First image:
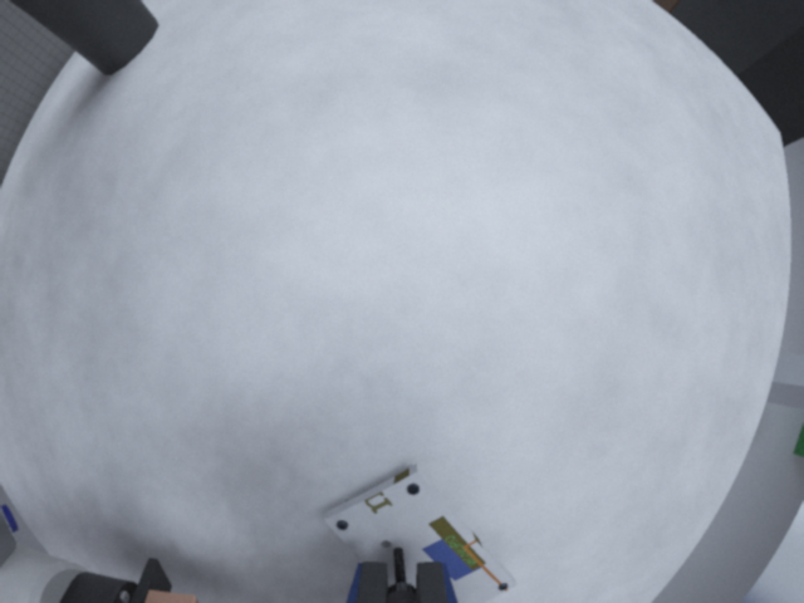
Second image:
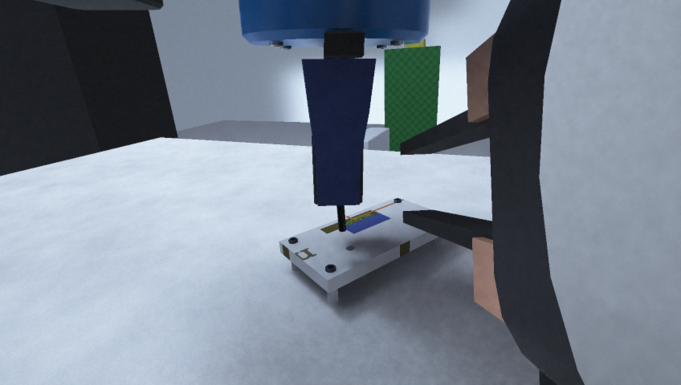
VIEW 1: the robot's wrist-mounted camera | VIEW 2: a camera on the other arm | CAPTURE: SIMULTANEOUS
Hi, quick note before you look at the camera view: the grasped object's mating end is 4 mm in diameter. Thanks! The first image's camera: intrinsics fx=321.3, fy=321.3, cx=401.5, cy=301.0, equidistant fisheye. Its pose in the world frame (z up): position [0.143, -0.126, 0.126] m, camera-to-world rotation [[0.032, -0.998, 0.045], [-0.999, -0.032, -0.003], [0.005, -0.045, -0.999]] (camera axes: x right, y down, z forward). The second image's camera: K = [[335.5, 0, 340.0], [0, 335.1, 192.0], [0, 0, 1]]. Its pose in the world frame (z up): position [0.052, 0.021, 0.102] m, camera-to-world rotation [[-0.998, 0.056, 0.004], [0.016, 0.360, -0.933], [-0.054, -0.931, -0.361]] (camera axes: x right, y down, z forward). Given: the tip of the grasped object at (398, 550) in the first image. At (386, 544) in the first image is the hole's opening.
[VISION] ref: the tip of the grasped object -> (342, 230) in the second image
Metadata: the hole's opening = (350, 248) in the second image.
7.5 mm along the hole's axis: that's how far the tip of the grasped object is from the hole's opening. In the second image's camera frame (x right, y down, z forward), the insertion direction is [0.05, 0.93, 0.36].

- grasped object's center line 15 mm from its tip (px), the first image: (400, 575)
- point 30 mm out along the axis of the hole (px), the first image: (382, 595)
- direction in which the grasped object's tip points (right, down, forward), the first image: [-0.05, 0.07, 1.00]
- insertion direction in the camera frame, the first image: [0.00, 0.05, 1.00]
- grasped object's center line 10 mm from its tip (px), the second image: (340, 211)
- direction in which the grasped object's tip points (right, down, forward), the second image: [0.08, 0.95, 0.31]
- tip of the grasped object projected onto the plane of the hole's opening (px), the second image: (343, 243)
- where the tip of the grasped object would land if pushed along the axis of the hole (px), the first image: (398, 538)

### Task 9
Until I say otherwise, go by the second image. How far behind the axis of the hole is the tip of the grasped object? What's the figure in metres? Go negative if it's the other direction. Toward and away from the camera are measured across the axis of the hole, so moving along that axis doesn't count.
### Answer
+0.0049

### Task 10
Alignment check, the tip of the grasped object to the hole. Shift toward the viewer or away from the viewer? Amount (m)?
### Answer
toward, 0.0049 m

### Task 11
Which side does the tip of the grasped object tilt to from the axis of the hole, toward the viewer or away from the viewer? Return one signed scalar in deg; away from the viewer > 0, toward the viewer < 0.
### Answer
-3

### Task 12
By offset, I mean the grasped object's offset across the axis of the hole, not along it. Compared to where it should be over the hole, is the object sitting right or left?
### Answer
left
